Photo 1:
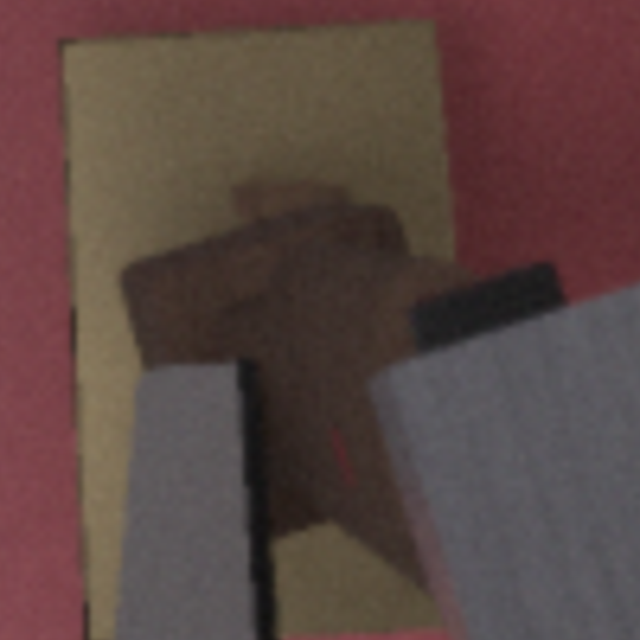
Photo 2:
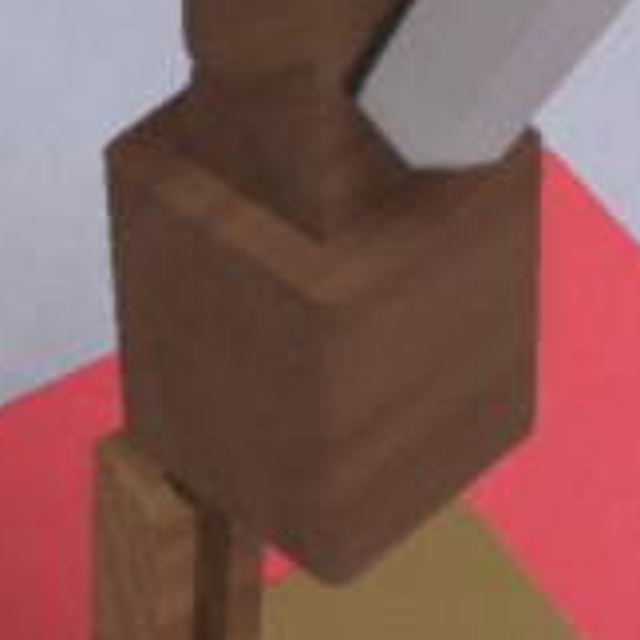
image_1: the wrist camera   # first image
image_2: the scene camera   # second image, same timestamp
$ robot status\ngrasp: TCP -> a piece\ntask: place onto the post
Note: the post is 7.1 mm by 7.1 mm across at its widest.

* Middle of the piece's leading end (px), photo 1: [258, 350]
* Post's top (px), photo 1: [302, 239]
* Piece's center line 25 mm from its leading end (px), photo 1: [319, 378]
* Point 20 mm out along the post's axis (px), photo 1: [320, 248]
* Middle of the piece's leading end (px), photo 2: [328, 432]
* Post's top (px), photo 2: [180, 452]
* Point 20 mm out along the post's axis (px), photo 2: [186, 221]
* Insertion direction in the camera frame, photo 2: [0.04, 0.69, 0.72]
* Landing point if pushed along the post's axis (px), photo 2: [327, 445]
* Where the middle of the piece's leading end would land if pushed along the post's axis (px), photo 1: [258, 349]
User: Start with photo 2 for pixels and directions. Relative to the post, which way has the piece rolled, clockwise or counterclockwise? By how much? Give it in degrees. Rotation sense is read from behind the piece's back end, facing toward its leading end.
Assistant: 13° counterclockwise
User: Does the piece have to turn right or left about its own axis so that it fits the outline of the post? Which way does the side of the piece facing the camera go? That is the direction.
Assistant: Left
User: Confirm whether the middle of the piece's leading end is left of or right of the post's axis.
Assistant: Right
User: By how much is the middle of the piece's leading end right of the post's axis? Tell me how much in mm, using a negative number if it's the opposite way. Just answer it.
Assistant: 8.1
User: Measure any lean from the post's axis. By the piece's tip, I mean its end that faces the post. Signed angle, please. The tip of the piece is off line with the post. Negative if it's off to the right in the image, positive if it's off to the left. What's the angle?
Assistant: -4°
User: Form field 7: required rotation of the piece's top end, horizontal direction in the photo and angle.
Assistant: Right, 4°
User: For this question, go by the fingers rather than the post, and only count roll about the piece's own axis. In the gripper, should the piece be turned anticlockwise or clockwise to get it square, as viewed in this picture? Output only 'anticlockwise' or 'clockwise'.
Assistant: clockwise
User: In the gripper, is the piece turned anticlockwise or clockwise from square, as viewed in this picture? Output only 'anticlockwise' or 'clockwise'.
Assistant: anticlockwise
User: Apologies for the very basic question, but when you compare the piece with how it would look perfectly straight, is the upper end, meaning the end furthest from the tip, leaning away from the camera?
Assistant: Yes
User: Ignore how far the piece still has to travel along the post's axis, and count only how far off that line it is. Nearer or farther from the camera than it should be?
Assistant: farther
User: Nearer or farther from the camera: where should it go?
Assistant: nearer
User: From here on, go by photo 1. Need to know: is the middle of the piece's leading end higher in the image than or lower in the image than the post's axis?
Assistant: Lower
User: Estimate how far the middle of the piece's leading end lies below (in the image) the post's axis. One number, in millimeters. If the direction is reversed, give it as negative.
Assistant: 7.4
